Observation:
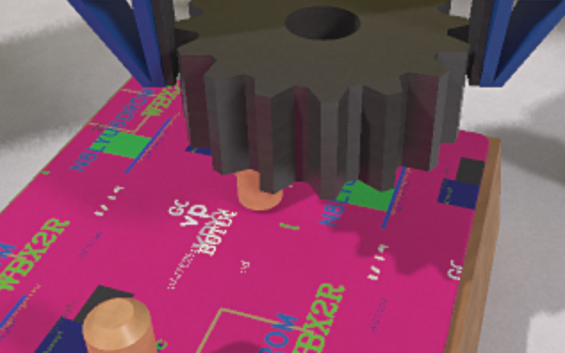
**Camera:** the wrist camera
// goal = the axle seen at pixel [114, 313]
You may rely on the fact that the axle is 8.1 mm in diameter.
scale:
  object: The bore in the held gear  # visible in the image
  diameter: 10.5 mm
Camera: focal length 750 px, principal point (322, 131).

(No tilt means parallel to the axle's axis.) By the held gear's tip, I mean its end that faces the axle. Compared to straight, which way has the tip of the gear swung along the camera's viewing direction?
Toward the camera
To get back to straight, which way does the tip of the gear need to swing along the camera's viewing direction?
Away from the camera
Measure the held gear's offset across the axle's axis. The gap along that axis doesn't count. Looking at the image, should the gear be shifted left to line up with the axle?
Yes
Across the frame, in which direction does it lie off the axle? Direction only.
right
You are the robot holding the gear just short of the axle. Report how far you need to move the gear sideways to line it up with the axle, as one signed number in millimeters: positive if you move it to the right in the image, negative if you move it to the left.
-29.8 mm
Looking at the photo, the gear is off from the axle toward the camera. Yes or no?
No
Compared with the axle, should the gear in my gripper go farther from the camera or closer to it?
It should go closer to the camera.
